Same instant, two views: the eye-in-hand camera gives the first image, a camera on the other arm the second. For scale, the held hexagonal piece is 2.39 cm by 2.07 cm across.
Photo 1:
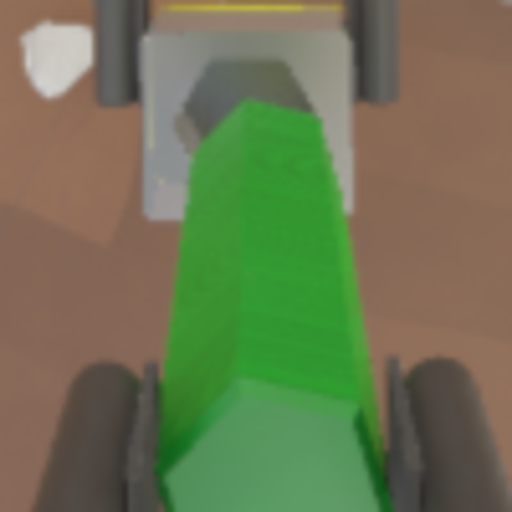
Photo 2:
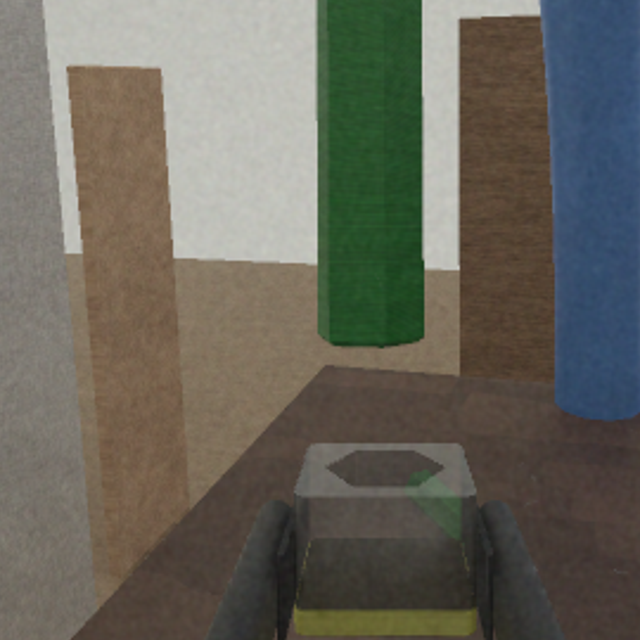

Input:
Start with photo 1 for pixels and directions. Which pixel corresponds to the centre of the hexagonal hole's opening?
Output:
(247, 125)
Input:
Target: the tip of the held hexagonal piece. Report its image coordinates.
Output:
(266, 169)
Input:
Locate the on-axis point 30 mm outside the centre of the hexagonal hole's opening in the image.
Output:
(245, 171)
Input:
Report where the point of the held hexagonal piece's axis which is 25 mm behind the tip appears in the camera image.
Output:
(267, 222)
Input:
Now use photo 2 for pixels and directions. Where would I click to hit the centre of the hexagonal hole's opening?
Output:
(385, 467)
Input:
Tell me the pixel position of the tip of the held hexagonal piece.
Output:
(370, 340)
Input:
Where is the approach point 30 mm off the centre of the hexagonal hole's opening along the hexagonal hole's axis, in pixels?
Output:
(385, 329)
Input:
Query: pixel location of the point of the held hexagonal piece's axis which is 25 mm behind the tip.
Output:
(369, 225)
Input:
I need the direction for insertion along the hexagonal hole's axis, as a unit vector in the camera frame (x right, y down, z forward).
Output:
[0.00, 1.00, 0.01]
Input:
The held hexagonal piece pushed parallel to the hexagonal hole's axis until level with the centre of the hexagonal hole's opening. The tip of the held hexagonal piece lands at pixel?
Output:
(370, 466)
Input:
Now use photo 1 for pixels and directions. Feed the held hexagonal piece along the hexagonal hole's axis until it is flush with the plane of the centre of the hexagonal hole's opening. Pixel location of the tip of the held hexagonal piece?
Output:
(266, 127)
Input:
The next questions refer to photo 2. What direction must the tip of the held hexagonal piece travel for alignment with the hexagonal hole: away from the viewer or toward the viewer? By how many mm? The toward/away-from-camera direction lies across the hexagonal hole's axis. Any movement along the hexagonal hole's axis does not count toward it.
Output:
0.5 mm toward
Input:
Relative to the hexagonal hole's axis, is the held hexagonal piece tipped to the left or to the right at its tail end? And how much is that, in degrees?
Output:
0°
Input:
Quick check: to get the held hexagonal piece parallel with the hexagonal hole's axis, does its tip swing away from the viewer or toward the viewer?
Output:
Away
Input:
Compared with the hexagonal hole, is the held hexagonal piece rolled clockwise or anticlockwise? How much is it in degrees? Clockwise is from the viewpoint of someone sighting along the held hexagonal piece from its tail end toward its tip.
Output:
14° clockwise
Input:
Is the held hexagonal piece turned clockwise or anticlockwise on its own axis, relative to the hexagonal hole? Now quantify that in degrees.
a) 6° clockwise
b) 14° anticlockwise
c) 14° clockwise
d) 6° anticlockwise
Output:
c
